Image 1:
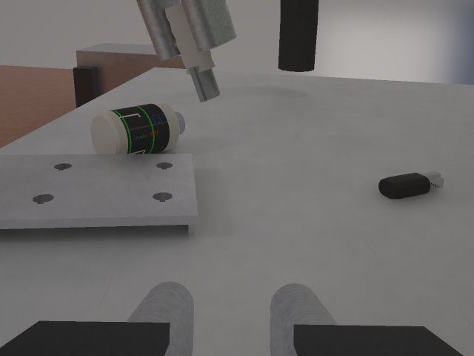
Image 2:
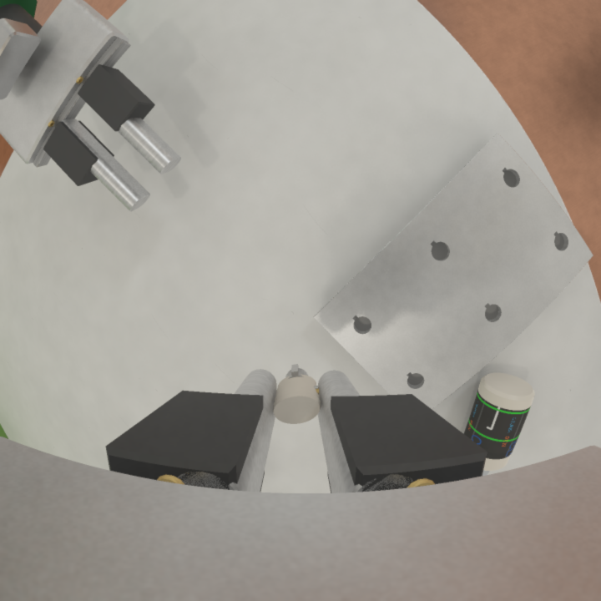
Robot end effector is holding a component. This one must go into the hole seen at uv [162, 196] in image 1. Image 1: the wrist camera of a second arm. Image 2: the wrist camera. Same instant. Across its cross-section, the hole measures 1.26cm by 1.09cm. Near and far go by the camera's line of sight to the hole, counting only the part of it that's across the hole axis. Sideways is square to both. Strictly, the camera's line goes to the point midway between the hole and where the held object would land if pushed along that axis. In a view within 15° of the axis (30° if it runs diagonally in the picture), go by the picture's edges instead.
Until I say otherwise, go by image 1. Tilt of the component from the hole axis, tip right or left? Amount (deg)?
Right, 20°
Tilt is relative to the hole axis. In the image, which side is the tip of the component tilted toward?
Right
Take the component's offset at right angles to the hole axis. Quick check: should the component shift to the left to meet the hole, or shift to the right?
It should shift to the left.
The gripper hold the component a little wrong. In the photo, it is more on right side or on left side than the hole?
Right side
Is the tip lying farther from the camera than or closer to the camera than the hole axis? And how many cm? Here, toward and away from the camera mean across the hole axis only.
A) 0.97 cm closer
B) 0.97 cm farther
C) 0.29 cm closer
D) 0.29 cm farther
A
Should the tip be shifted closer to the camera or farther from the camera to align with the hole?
Farther
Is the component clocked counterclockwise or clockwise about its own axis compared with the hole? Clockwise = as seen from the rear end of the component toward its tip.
Clockwise
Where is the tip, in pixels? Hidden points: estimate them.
(210, 97)
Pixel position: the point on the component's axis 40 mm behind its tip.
(182, 15)
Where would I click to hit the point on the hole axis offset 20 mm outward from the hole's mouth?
(161, 162)
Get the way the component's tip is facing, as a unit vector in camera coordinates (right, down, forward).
[0.31, 0.88, 0.36]
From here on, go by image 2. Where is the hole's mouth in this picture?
(362, 325)
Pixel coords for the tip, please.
(297, 379)
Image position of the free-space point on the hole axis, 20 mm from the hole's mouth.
(359, 335)
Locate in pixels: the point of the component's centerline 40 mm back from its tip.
(296, 405)
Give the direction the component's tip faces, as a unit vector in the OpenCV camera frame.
[-0.01, 0.02, 1.00]
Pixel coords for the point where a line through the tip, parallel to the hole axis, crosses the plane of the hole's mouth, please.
(321, 339)
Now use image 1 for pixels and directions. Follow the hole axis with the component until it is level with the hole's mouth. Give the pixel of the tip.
(208, 203)
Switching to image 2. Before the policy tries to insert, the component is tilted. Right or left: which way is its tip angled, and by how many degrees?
Left, 9 degrees
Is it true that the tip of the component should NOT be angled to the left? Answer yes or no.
yes
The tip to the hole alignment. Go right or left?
Right
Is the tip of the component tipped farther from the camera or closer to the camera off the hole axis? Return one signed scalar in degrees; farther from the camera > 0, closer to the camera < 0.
18
